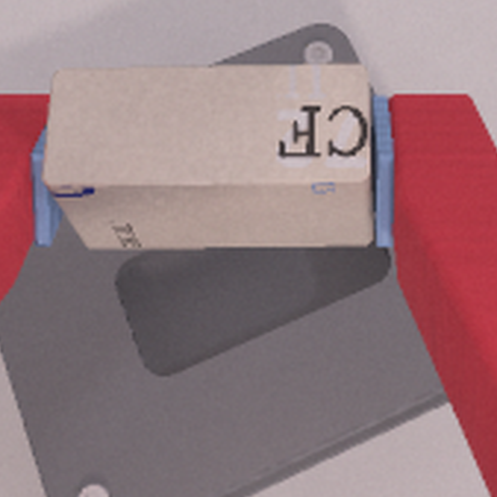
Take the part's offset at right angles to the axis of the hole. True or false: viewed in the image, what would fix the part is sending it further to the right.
True
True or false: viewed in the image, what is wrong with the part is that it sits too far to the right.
False
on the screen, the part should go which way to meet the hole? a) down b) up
b
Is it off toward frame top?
No
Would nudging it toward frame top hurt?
No
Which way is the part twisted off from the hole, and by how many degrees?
Clockwise, 24°
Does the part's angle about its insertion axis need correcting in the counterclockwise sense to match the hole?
Yes.
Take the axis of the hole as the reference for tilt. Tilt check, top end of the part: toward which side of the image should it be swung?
Right
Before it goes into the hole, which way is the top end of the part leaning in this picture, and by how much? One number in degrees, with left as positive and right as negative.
3°
